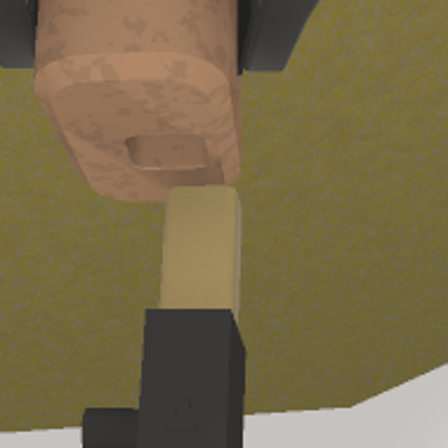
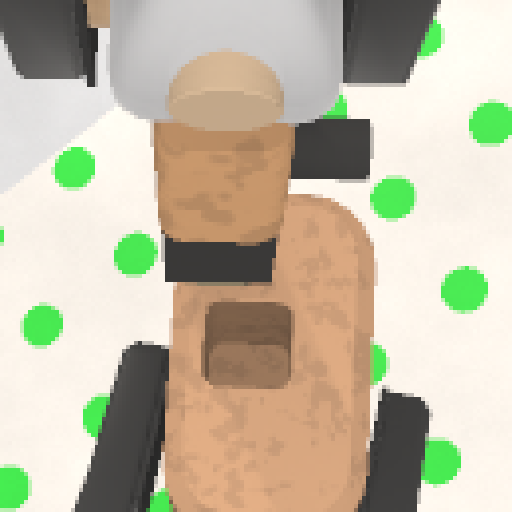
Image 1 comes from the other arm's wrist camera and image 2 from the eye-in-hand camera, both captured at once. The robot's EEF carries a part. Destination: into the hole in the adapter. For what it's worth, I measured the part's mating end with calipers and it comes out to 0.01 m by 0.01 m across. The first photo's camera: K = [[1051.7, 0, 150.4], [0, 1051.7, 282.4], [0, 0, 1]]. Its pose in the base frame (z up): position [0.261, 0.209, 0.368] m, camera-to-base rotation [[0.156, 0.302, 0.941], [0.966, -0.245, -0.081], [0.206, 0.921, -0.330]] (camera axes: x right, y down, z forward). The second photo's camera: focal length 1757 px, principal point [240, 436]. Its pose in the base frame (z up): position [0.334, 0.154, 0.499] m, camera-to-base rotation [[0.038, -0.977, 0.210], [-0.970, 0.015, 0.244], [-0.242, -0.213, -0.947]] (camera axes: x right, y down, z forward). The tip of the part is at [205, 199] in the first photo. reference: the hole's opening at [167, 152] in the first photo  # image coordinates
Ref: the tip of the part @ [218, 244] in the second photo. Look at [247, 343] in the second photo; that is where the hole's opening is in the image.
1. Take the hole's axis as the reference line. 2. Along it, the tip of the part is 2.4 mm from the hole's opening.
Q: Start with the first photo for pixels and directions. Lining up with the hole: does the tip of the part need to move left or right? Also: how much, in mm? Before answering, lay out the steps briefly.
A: Leading end at [205, 199], hole at [167, 152]
Gap along the axis ≈ 2.4 mm
Pushed straight in, it lands at [205, 184]
Its miss has a component of 38.5 px right
Scale that way ≈ 7.22 px/mm
Offset = 38.5 / 7.22 = 5.3 mm
So: 5.3 mm left
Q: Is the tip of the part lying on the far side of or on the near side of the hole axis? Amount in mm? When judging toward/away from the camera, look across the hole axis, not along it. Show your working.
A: The first photo: leading end at [205, 199], hole at [167, 152]
The second photo: leading end at [218, 244], hole at [247, 343]
Let g be the gap along the axis, d the offset away from the first photo's camera, and s the offset to the right in the first photo
s ≈ 5.3 mm
In the first photo it looks 6.6 mm out along the axis: 0.91 g + 0.42 d - 0.01 s = 6.6
In the second photo it looks 11.6 mm out along the axis: 0.26 g + 0.95 d + 0.17 s = 11.6
Solving: g = 2.4 mm, d = 10.6 mm
So: 10.6 mm to the far side
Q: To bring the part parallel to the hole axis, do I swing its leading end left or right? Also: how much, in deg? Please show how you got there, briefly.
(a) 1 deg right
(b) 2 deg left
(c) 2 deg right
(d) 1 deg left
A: Leading end at [205, 199]
30 mm back along its center line: [194, 406]
If it were straight, that would be at [202, 407]
The difference has a component of 7.6 px left
At about 7.49 px/mm, that's 7.6 / 7.49 = 1.0 mm
Its back end leans asin(1.0 / 30) = 2° that way, so its leading end points right
So: b
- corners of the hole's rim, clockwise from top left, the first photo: [122, 137], [202, 134], [209, 167], [134, 169]
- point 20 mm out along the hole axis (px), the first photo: [163, 295]
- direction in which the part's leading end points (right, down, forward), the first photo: [0.06, -0.94, 0.33]
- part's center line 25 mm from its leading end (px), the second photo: [220, 174]
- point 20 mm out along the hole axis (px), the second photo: [247, 294]
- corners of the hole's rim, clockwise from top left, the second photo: [206, 298], [294, 303], [290, 389], [201, 384]
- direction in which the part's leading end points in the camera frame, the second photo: [-0.02, 0.18, 0.98]
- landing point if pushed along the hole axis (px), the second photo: [218, 251]
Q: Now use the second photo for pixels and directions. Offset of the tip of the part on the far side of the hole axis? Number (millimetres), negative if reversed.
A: 11.4
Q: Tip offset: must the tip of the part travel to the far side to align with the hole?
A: no
